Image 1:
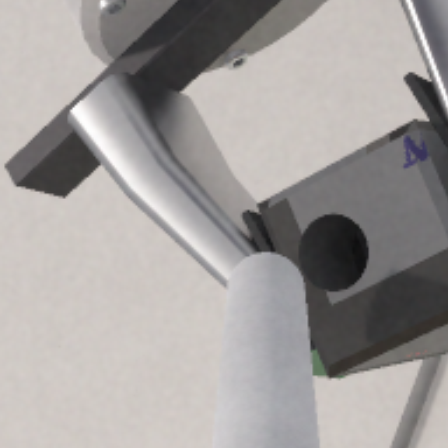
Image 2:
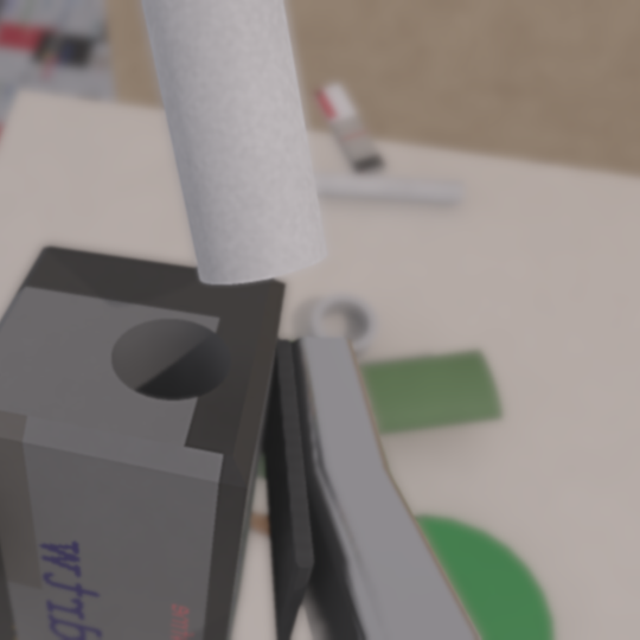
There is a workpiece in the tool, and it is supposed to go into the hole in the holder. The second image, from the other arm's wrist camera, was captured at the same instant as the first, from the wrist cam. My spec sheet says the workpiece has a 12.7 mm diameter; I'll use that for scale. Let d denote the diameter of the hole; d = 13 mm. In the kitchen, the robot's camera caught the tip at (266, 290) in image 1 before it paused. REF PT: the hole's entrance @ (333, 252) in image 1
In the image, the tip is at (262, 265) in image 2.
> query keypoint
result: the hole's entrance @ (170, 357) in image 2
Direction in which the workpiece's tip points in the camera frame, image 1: [0.00, -0.34, 0.94]
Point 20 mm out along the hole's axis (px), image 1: (279, 255)
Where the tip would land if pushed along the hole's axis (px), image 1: (298, 287)
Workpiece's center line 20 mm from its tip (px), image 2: (223, 60)
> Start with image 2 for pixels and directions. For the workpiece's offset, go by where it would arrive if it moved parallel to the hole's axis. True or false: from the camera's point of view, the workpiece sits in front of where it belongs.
False
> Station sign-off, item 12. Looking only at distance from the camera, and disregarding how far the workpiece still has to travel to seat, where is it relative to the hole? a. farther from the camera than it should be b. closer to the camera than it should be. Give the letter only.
a
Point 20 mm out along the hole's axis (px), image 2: (176, 199)
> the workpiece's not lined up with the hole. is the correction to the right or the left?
to the left
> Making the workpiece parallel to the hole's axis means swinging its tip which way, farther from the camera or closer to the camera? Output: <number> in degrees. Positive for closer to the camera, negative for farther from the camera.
-25.1
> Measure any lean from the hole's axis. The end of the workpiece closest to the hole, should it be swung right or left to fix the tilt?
It should be swung left.
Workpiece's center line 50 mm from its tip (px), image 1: (266, 381)
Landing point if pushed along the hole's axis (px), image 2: (252, 354)
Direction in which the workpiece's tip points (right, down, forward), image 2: [0.23, 0.95, 0.22]
